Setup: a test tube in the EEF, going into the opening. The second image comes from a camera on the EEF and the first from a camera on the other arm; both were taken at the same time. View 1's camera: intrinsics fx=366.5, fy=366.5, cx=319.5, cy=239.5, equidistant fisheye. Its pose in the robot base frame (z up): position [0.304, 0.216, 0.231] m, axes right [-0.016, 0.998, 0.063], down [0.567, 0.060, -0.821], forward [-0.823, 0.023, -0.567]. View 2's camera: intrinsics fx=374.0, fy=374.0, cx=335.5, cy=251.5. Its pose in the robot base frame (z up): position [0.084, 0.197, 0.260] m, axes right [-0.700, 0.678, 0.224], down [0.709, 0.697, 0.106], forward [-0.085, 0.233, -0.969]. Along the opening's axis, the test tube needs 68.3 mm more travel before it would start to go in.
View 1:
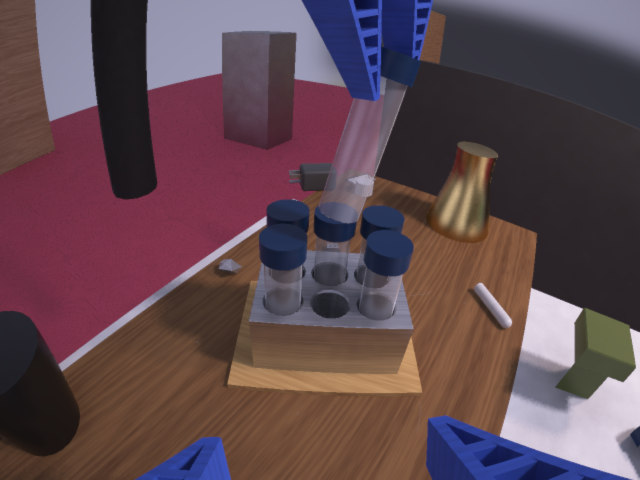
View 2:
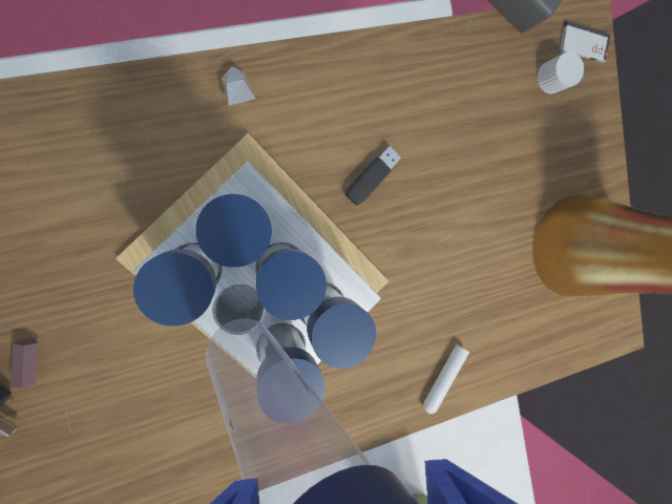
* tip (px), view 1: [338, 213]
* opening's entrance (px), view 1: [330, 303]
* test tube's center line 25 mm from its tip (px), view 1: [352, 174]
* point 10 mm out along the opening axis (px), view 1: [331, 292]
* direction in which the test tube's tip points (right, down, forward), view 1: [-0.29, 0.84, 0.46]
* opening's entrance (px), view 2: [239, 309]
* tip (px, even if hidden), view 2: [239, 349]
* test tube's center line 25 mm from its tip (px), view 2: [257, 383]
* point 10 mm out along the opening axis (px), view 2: [238, 314]
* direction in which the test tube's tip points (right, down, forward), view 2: [-0.44, -0.19, 0.88]
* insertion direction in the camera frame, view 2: [-0.22, -0.11, 0.97]
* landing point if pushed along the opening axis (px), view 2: [242, 303]
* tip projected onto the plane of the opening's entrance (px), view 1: [328, 300]
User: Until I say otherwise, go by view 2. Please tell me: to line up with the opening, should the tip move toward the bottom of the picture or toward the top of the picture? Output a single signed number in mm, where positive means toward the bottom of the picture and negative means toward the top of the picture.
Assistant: 3.1
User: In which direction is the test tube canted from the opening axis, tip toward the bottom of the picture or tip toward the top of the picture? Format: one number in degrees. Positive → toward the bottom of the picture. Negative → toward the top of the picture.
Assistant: -5
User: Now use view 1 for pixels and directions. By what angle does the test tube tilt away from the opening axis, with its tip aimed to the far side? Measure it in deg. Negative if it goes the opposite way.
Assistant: -7
